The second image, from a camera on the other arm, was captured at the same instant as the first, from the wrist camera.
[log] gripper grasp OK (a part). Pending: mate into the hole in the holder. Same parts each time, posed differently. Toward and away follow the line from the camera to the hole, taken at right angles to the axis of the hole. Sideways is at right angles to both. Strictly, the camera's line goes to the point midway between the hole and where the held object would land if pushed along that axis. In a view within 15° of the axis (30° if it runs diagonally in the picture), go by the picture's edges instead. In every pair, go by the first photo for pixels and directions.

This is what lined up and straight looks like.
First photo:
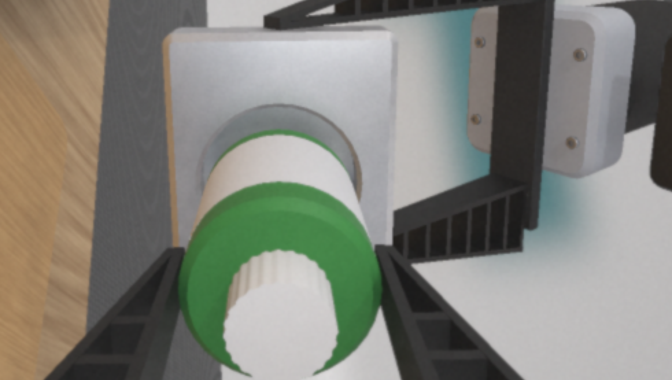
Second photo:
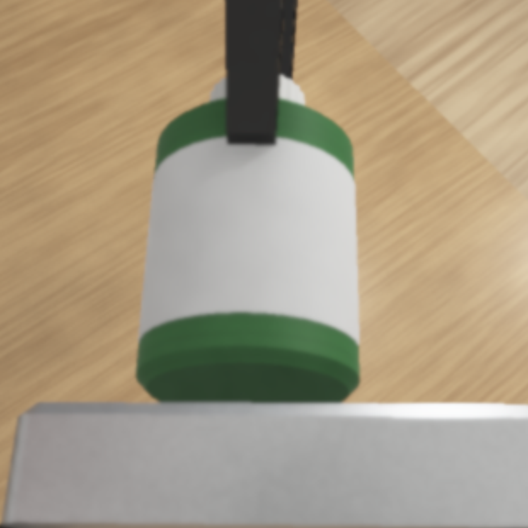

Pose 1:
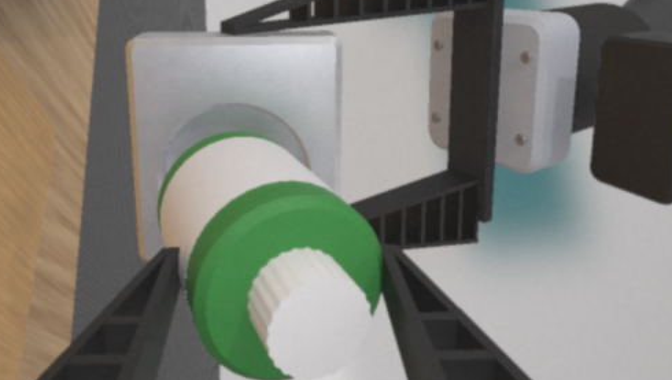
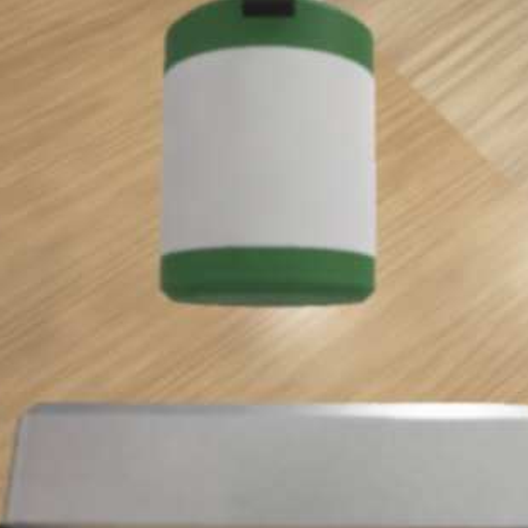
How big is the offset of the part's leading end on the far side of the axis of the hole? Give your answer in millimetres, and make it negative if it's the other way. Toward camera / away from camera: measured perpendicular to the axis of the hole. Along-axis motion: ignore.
-3
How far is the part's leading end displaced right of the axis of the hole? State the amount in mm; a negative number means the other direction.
0
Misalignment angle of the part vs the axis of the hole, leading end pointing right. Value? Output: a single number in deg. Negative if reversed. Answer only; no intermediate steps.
-18

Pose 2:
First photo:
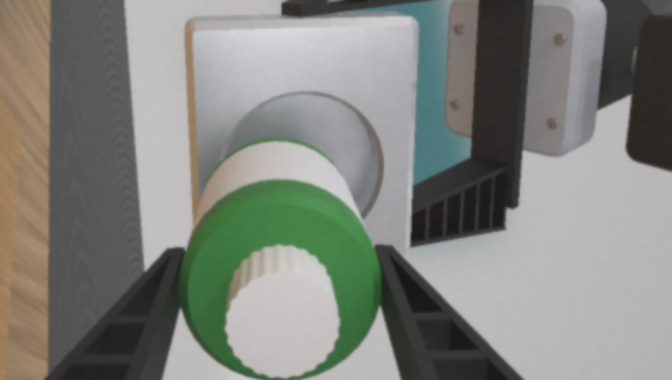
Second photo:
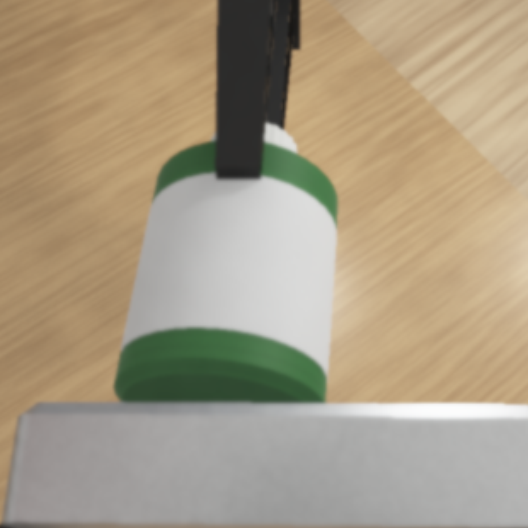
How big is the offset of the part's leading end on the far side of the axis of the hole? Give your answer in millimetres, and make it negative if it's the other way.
3
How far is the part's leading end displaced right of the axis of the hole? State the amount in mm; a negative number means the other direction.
-10
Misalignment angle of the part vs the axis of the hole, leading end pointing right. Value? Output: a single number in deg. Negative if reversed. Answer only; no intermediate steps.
5

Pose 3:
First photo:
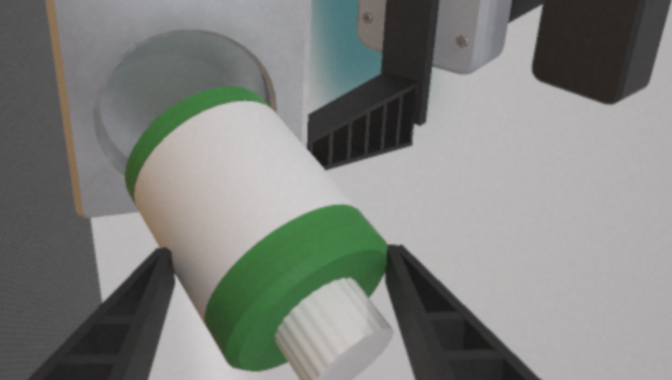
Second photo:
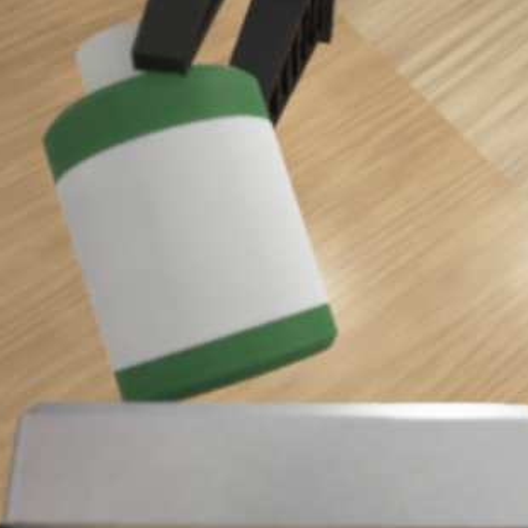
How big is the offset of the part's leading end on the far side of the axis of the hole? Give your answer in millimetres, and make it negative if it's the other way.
2
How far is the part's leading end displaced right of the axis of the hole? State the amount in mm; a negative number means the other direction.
1
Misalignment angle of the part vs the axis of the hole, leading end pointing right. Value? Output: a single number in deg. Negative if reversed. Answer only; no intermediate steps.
-17

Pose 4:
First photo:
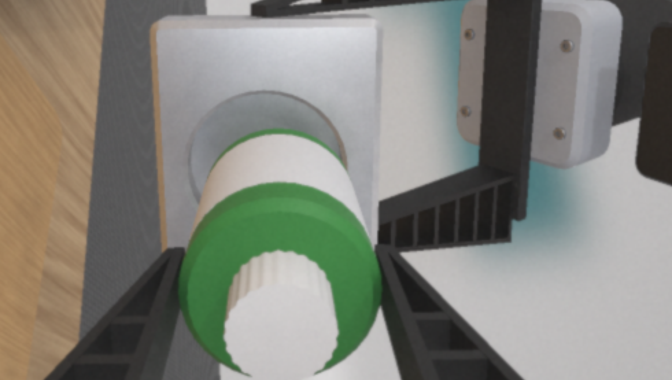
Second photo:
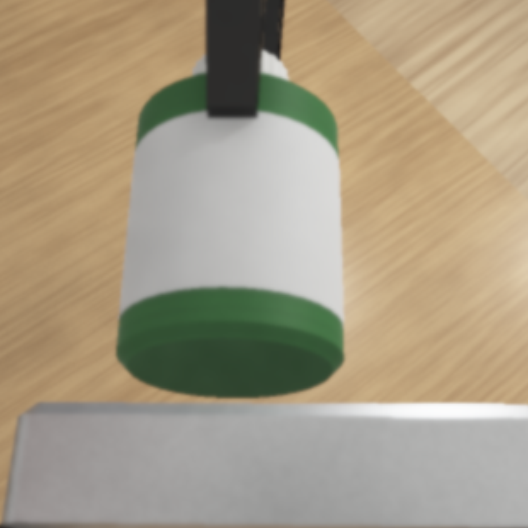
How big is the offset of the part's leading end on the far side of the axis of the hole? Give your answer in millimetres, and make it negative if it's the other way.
3
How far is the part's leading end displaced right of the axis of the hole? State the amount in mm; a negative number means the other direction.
4
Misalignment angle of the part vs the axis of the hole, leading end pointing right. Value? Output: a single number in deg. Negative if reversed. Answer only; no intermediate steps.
0

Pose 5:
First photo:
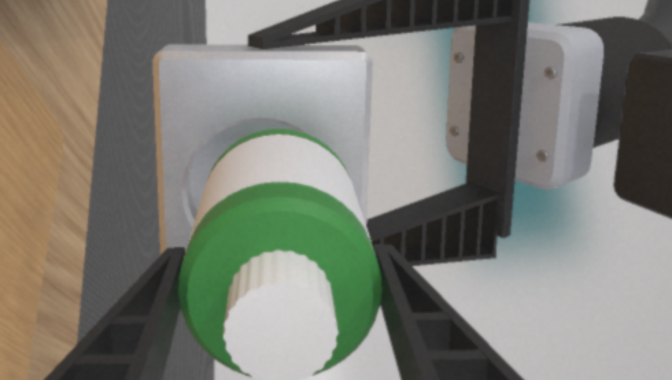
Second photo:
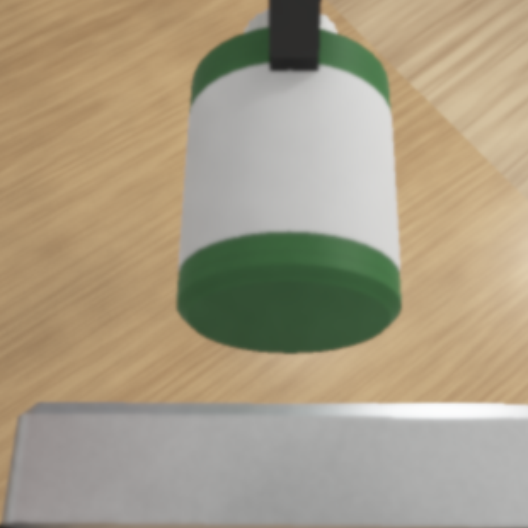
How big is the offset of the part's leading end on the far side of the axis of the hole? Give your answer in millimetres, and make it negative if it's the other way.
-7
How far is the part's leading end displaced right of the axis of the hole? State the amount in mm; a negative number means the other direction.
6
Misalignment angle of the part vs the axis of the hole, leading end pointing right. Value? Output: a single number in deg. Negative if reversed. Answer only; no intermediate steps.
0
